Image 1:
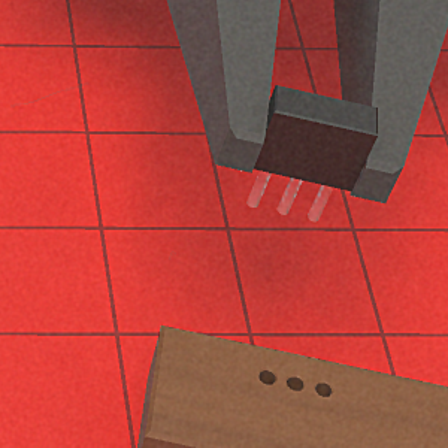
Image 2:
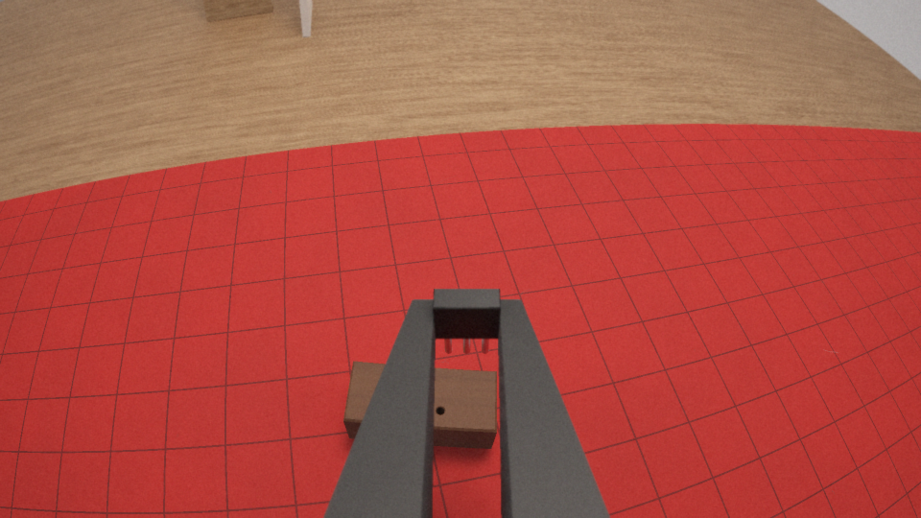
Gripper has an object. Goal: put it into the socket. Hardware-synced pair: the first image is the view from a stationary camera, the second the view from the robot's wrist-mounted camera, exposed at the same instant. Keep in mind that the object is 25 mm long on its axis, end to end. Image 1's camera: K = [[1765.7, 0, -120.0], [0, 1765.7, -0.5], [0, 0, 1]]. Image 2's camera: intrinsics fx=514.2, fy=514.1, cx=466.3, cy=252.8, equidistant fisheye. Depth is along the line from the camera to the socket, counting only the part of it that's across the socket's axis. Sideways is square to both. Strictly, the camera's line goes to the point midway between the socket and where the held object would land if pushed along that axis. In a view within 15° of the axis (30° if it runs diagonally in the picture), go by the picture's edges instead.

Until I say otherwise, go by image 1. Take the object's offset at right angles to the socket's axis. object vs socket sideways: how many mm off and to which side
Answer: 11.2 mm, left
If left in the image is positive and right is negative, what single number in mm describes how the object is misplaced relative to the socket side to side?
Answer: +11.2 mm
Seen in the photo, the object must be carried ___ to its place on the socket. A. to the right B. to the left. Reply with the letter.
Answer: A
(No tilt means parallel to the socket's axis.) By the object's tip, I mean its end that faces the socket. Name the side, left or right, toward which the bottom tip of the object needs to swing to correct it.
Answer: right
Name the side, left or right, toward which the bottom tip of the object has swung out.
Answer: left
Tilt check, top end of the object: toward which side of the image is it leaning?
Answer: Right
